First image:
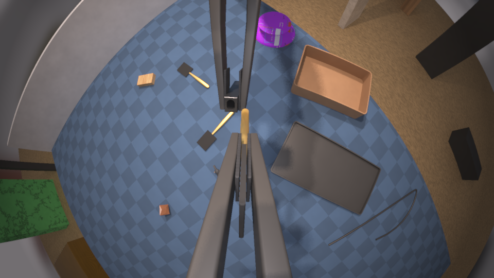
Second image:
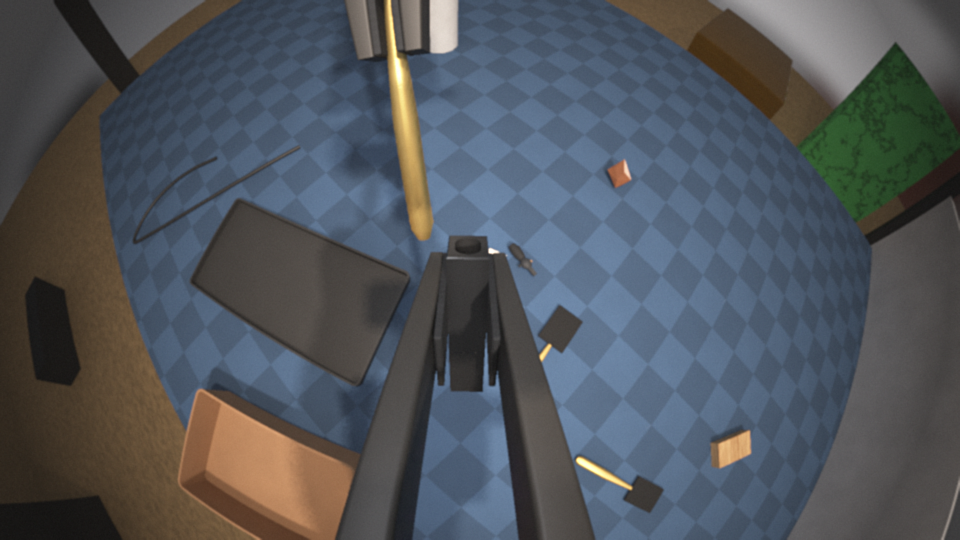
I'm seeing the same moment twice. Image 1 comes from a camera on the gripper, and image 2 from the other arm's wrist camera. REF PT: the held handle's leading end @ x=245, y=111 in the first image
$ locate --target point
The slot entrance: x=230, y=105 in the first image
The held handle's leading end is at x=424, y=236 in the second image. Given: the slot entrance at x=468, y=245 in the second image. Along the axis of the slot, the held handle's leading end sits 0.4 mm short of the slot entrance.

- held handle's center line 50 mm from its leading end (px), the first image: x=244, y=141
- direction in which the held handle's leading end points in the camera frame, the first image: [0.03, -0.54, 0.84]
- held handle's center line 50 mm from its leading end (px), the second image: x=399, y=73
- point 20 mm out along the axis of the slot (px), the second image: x=468, y=181
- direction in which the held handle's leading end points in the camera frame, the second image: [0.09, 0.86, 0.50]
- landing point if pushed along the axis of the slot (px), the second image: x=424, y=237
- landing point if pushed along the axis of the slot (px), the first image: x=245, y=111

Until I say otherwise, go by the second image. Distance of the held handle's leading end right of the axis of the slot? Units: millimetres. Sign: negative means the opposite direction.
-13.3

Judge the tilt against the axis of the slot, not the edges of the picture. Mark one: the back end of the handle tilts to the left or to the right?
left

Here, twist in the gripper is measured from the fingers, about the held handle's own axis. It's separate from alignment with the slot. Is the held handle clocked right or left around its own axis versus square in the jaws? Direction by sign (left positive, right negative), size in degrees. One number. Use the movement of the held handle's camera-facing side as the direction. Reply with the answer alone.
0

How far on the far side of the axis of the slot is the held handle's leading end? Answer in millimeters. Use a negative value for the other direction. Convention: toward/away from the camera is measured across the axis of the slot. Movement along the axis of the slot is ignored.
6.6

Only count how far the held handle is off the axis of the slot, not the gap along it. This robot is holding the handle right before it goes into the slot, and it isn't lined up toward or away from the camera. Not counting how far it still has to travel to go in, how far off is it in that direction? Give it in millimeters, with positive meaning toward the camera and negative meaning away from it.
-6.6 mm
